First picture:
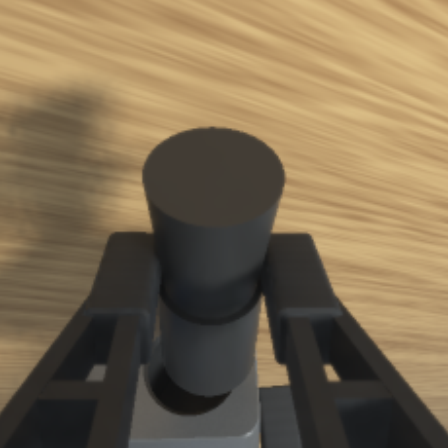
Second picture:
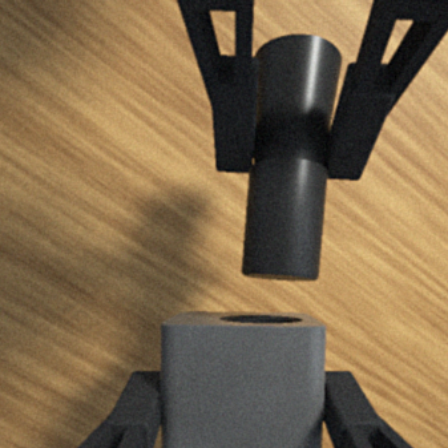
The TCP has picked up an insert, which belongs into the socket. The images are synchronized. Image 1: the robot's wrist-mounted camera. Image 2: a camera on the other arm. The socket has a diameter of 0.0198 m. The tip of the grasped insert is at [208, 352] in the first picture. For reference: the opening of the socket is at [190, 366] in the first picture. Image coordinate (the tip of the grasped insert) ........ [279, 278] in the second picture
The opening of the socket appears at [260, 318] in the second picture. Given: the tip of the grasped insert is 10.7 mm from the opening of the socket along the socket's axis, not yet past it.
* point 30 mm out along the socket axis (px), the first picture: [180, 297]
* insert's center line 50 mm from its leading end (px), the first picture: [213, 186]
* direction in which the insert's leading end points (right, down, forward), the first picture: [-0.02, 0.76, 0.65]
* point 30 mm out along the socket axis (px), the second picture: [262, 201]
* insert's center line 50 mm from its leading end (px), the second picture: [295, 76]
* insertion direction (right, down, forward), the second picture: [-0.01, 0.99, 0.10]
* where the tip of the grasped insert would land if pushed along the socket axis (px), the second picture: [278, 319]
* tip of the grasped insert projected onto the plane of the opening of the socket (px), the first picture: [210, 374]
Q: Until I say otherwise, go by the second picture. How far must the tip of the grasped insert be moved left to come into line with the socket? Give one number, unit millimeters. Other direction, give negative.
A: 4.6
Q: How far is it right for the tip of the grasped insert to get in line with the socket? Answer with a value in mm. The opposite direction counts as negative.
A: -4.6
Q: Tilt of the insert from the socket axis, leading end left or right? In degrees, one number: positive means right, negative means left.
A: -3
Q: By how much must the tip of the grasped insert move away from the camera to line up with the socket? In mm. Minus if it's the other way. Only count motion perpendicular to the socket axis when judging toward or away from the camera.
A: 1.8
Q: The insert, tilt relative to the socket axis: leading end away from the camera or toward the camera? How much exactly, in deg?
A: toward, 4°
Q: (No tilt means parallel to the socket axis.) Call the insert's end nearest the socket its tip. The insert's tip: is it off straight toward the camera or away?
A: Toward, by 4°.
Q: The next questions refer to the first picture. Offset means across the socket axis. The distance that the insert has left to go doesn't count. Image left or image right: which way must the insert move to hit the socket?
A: Image left
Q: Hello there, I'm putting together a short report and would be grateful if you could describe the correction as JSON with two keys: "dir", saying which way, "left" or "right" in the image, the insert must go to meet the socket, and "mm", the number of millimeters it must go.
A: {"dir": "left", "mm": 4.2}
